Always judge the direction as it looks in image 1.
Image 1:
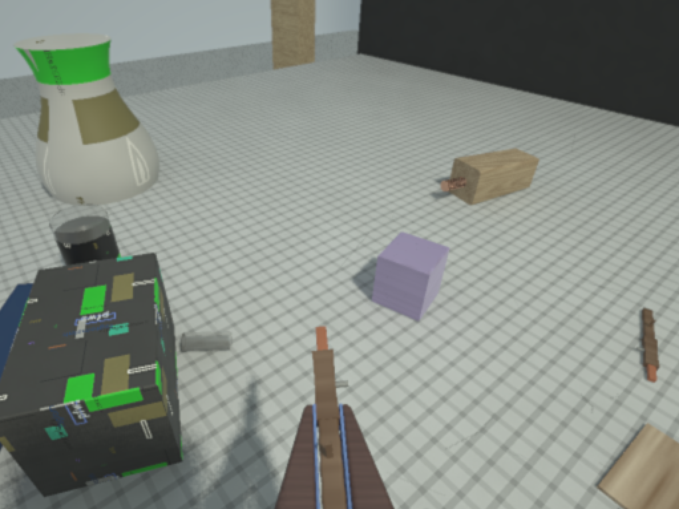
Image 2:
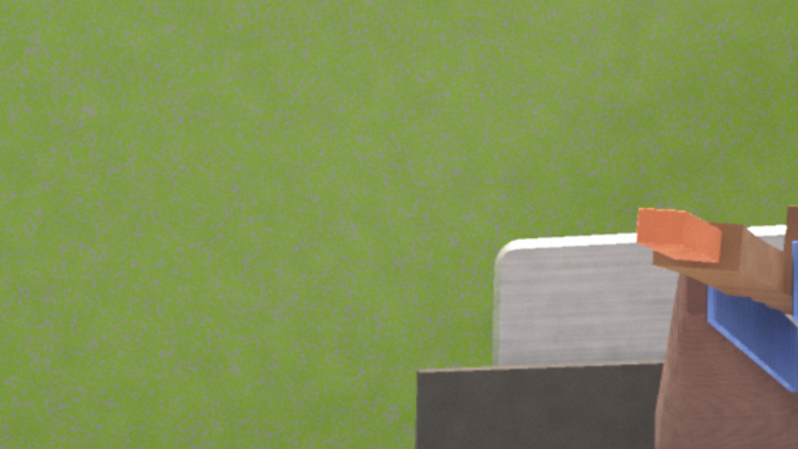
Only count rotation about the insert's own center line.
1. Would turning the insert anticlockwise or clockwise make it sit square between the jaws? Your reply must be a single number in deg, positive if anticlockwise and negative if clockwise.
-7
